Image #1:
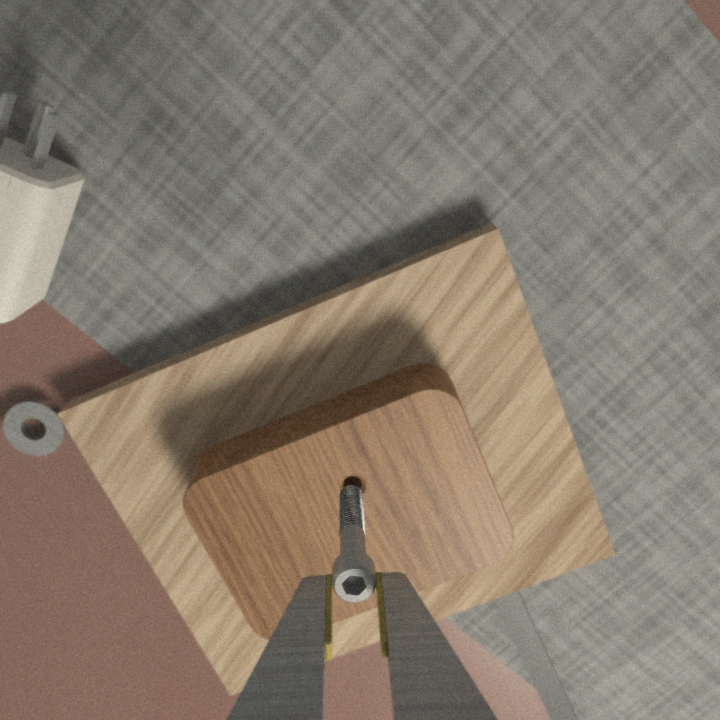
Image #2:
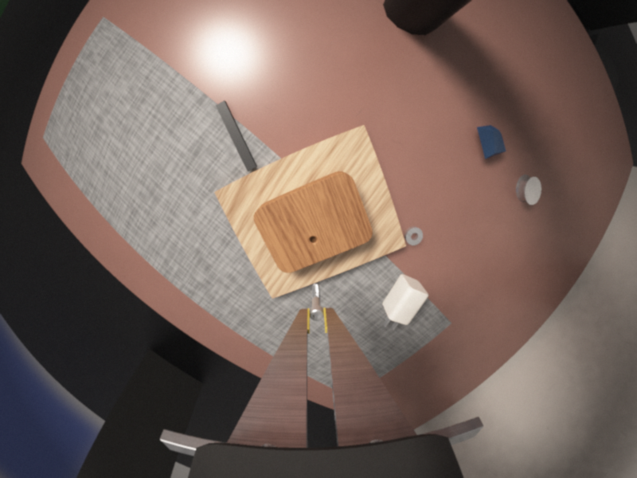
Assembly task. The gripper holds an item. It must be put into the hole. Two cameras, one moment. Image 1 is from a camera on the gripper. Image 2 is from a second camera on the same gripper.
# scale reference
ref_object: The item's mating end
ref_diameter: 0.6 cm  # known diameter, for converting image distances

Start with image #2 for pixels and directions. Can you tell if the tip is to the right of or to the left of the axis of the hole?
right

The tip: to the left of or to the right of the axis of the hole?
right

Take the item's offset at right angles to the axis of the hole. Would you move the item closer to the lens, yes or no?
Yes

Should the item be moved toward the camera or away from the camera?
toward the camera

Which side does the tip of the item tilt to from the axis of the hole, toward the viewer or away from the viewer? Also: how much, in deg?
0 degrees
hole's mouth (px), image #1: (352, 486)
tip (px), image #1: (350, 494)
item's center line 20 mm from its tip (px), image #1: (352, 538)
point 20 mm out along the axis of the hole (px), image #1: (353, 519)
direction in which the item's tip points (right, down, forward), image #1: [-0.03, -0.33, 0.94]
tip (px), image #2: (315, 286)
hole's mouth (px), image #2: (313, 240)
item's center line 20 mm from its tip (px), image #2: (316, 301)
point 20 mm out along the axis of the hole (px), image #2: (313, 248)
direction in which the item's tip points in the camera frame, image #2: [-0.03, -0.34, 0.94]
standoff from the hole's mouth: 44.8 mm
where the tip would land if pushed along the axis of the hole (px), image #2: (314, 262)
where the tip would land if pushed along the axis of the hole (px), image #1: (348, 422)
